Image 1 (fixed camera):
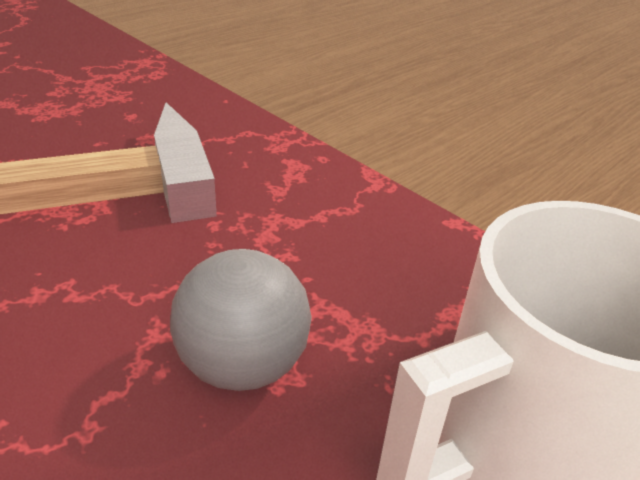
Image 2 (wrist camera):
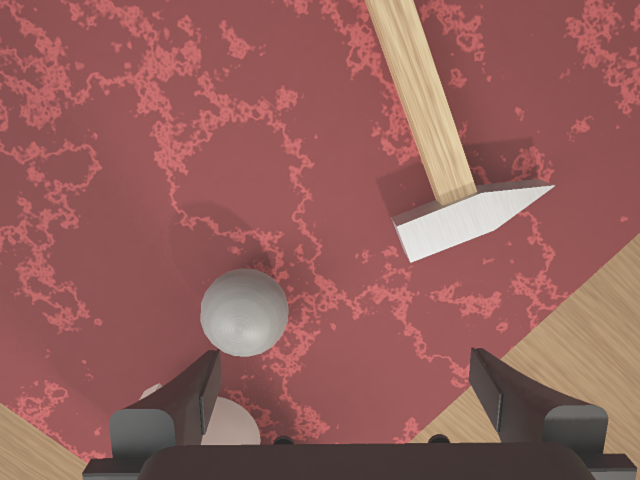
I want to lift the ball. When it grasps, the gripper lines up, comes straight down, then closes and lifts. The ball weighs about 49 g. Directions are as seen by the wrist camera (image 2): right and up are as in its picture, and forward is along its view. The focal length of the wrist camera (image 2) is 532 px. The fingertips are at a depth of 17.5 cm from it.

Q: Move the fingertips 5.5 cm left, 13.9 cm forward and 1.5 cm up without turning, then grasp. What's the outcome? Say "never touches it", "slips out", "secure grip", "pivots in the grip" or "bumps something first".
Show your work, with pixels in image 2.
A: Open fingertips: (171, 284) and (310, 284)
Their height above the table: 3.6 cm
Way in: clear.
The fingers overlap it by 1.3 cm from their tips.
They meet a corner or a slope.
That's too steep for friction to hold.
Answer: slips out

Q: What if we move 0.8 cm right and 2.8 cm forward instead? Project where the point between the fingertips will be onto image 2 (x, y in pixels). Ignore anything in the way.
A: (363, 348)

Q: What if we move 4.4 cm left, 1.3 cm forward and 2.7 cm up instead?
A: (218, 281)

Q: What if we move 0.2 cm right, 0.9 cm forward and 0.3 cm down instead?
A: (351, 367)

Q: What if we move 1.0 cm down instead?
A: (345, 393)
